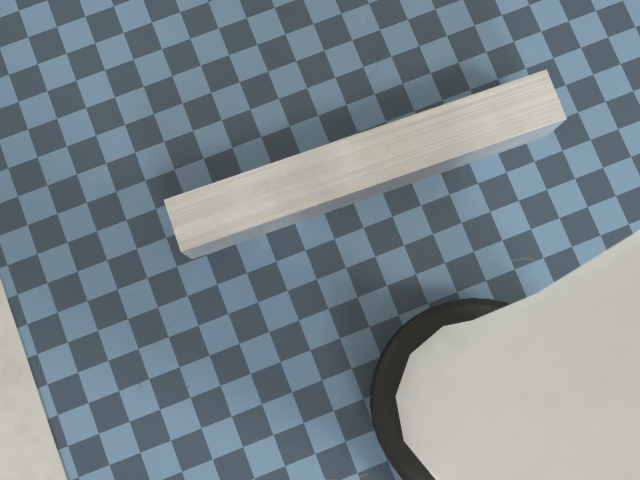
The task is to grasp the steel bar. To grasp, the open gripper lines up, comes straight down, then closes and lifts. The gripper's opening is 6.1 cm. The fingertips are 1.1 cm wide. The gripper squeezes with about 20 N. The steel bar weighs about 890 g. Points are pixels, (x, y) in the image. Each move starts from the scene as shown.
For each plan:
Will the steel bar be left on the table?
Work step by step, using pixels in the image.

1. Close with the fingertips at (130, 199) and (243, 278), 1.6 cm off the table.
Way in: clear.
The fingers overlap it by 1.2 cm from their tips.
They meet a corner or a slope.
That's too steep for friction to hold.
Answer: Yes

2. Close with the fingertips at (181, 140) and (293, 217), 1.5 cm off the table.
Way in: a finger hits the steel bar at (300, 203).
Answer: Yes

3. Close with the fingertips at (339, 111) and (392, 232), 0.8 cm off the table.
Way in: clear.
The fingers overlap it by 2.0 cm from their tips.
Width at the pads: 2.3 cm
Once gripped, the pads press on it head-on.
Weight: about 890 g
Center of mass: (364, 166), 0.0 cm horizontally from the middle of where it's gripped
The pads can hold that.
Answer: No

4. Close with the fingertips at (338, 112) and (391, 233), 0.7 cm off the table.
Way in: clear.
The fingers overlap it by 2.1 cm from their tips.
Width at the pads: 2.3 cm
Once gripped, the pads press on it head-on.
Weight: about 890 g
Center of mass: (364, 166), 0.0 cm horizontally from the middle of where it's gripped
The pads can hold that.
Answer: No

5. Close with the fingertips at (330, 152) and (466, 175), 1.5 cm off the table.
Way in: a finger hits the steel bar at (325, 156).
Answer: Yes
